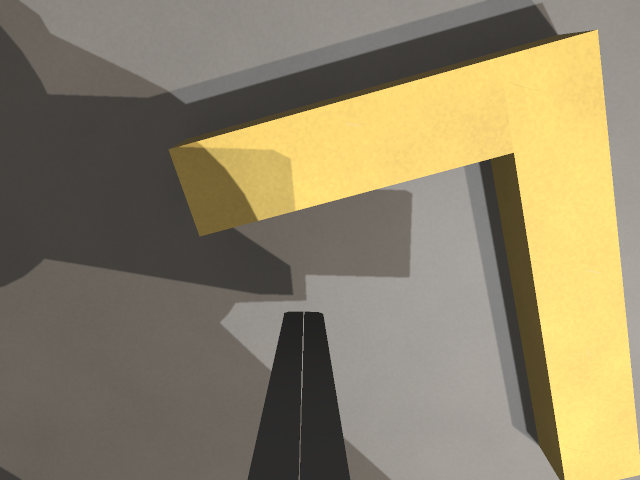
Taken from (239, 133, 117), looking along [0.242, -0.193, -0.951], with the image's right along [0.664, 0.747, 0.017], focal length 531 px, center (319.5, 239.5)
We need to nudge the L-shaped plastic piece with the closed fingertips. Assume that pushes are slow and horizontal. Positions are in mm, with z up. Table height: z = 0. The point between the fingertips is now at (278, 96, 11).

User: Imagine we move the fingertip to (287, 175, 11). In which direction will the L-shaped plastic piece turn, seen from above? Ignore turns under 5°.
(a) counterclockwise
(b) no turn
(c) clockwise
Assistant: c

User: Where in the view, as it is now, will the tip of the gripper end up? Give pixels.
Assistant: (633, 108)

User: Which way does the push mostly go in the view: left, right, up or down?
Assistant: right

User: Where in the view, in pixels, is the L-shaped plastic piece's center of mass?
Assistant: (481, 230)

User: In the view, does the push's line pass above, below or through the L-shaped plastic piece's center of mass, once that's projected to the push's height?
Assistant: Above it

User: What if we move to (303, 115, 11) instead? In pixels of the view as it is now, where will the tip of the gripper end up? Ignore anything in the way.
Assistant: (441, 347)

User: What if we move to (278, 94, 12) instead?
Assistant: (297, 328)

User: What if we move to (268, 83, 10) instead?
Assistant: (230, 327)

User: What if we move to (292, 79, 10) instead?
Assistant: (289, 403)
